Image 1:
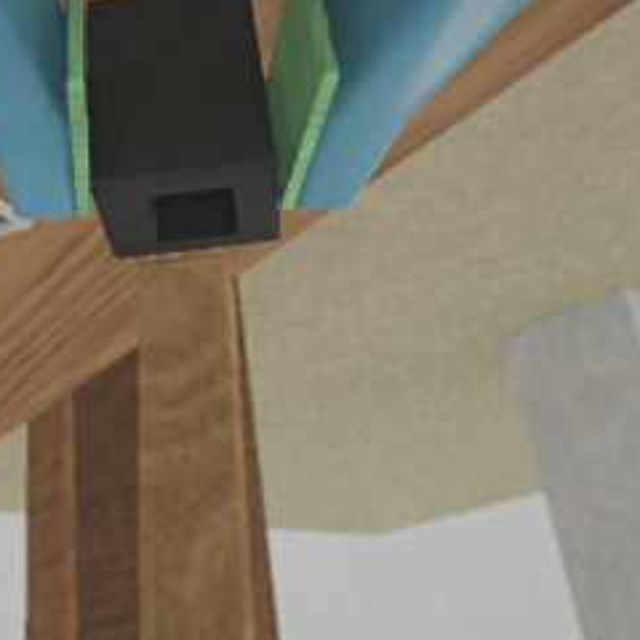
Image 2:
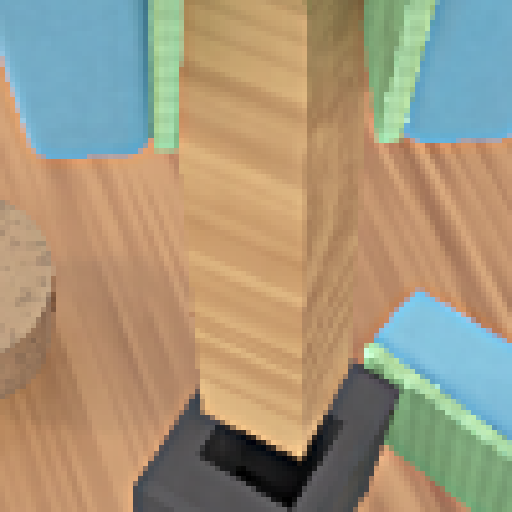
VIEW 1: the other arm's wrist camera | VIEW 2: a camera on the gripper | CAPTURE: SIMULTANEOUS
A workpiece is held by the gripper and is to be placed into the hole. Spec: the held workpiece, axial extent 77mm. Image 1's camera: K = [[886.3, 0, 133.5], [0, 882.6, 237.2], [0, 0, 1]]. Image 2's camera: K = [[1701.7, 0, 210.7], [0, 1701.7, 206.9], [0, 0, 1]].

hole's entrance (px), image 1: (194, 216)
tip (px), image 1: (187, 274)
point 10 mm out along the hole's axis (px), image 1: (199, 271)
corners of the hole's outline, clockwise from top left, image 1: (146, 197), (233, 186), (238, 234), (158, 243)
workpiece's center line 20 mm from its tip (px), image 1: (191, 405)
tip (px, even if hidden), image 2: (276, 392)
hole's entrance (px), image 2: (271, 439)
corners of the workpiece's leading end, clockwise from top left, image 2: (255, 335), (341, 373), (298, 452), (210, 411)
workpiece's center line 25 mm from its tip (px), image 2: (274, 279)
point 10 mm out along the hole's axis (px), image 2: (276, 408)
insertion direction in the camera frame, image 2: [-0.03, 0.46, 0.89]
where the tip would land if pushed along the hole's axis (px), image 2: (271, 422)
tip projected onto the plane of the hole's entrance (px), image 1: (183, 221)

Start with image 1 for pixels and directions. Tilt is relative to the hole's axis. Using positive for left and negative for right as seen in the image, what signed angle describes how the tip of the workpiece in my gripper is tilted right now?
-2°

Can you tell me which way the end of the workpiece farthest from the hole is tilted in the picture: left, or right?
Left

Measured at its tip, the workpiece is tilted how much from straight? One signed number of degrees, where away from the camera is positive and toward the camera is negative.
-6°

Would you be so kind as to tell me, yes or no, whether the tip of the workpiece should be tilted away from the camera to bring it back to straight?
Yes

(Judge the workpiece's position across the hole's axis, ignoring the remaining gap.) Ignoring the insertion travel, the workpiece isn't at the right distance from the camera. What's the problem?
It's too far from the camera.

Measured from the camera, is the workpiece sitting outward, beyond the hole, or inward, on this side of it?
Outward

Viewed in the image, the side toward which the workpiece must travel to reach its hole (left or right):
Right

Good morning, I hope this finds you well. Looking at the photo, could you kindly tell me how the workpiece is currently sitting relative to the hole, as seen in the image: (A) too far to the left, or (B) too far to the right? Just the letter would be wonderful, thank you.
A

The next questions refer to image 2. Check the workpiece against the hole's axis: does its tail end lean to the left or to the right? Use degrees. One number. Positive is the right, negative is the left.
-5

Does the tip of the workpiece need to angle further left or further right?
Further left
